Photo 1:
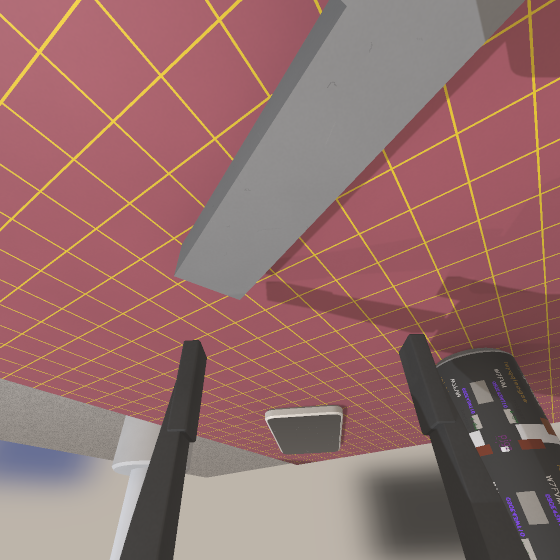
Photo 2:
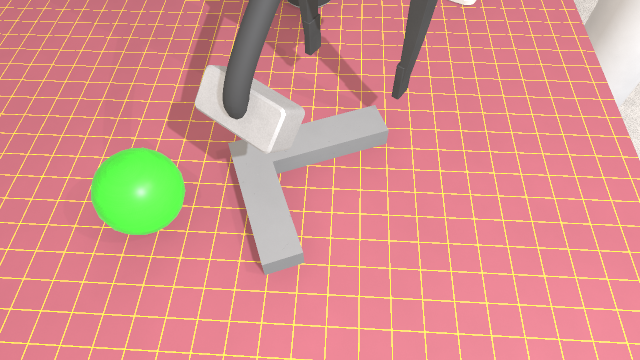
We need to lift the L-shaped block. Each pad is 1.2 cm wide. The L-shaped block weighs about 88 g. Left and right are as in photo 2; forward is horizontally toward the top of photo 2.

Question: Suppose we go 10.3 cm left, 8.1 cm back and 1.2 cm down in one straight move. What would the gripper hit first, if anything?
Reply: Nothing
